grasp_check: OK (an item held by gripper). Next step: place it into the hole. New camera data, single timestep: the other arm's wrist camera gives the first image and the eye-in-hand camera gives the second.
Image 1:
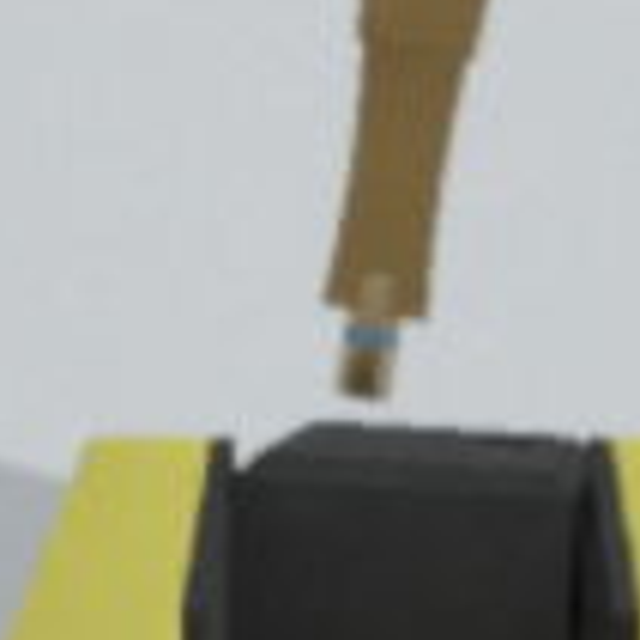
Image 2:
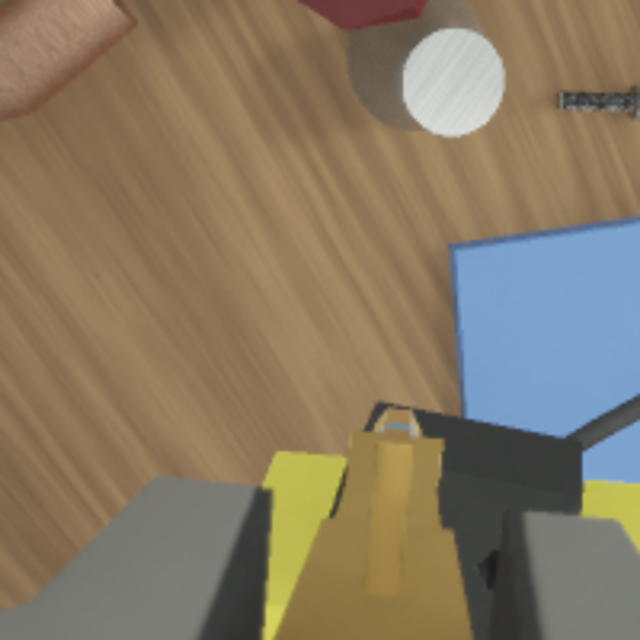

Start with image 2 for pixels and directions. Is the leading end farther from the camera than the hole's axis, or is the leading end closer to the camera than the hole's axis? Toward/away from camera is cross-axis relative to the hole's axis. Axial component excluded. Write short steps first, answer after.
Image 2: leading end at [397, 427], hole at [502, 572]
Image 1: leading end at [361, 398], hole at [502, 442]
Let g be the gap along the axis, d the offset away from image 2's camera, and s the offset to the right in image 2
s ≈ -13.1 mm
In image 2 it looks -12.2 mm out along the axis: 0.49 g + 0.86 d + 0.1 s = -12.2
In image 1 it looks 2.8 mm out along the axis: 0.99 g - 0.11 d - 0.01 s = 2.8
Solving: g = 1.2 mm, d = -13.4 mm
Answer: closer
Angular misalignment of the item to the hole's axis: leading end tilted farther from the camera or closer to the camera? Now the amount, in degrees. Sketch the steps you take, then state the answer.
If it were straight, the item would be seen about 24° from end-on
It's seen about 21° from end-on
Its tail end leans 24 - 21 = 3° closer to the camera, so its leading end points farther from the camera
Answer: farther, 3°
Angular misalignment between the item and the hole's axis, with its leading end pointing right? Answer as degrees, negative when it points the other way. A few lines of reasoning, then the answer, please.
Leading end at [397, 427]
30 mm back along its center line: [382, 580]
If it were straight, that would be at [334, 589]
The difference has a component of 44.7 px right
At about 14.41 px/mm, that's 44.7 / 14.41 = 3.1 mm
Its tail end leans asin(3.1 / 30) = 6° that way, so its leading end points left
Answer: -6
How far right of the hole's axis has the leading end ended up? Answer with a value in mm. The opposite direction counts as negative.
-13.1
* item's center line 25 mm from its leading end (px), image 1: [411, 80]
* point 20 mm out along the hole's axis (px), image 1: [516, 162]
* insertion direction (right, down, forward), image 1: [-0.05, 1.00, 0.01]
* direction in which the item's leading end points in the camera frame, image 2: [-0.03, -0.30, 0.95]
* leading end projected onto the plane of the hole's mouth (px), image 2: [399, 422]
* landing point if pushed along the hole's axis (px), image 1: [360, 412]
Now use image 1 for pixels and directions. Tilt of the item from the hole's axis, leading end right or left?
left
